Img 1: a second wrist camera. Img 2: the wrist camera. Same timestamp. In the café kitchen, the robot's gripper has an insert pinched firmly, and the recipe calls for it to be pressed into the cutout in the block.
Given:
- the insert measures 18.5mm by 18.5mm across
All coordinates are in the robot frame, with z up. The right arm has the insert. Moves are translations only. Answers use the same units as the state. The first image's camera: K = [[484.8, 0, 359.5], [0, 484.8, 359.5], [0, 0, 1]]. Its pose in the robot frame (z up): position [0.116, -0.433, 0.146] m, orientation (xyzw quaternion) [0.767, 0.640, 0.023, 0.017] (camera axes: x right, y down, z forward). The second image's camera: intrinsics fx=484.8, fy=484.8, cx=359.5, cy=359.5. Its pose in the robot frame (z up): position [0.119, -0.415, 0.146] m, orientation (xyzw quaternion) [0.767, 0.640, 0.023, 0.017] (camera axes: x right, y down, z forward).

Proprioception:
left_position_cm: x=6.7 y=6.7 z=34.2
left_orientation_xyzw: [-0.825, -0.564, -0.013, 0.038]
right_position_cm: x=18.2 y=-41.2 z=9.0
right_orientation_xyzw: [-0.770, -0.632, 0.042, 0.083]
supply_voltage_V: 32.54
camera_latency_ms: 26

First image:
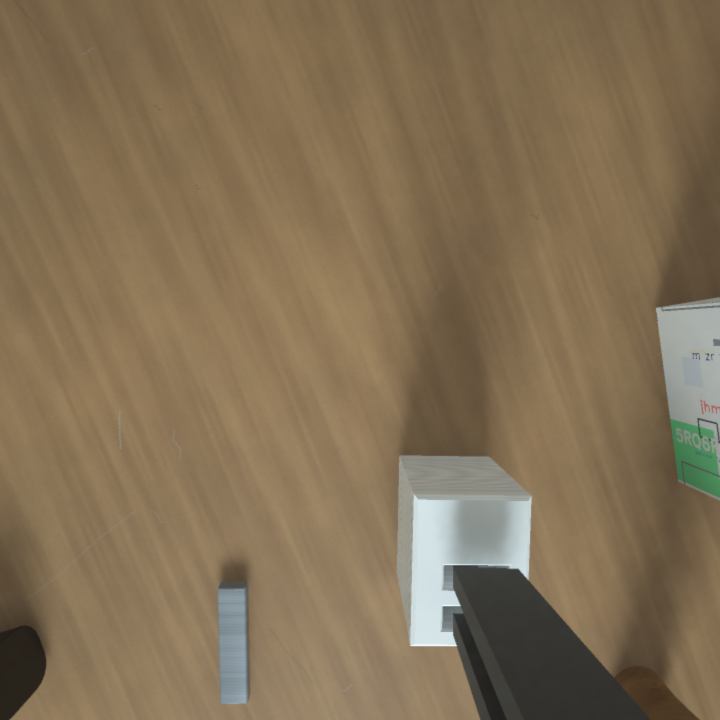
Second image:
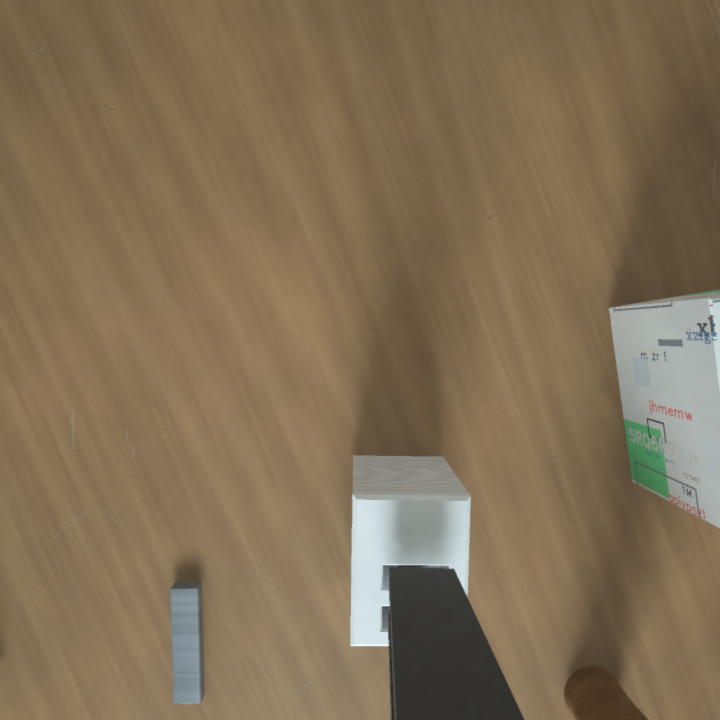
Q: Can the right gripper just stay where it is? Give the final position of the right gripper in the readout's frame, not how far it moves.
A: x=18.2 y=-41.2 z=9.0

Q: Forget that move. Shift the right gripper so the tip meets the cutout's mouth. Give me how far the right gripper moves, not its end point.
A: x=0.3 y=-0.1 z=-0.7

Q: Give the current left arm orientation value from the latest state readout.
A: [-0.825, -0.564, -0.013, 0.038]
